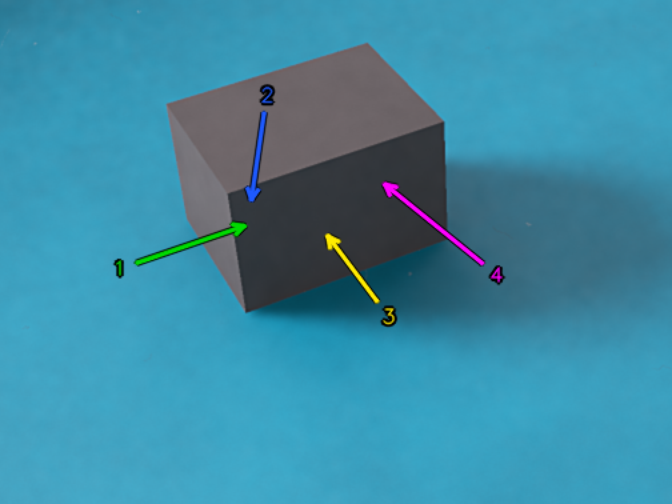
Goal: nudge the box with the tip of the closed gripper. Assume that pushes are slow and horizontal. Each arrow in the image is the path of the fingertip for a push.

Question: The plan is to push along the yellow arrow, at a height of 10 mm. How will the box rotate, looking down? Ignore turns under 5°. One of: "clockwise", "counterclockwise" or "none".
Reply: none
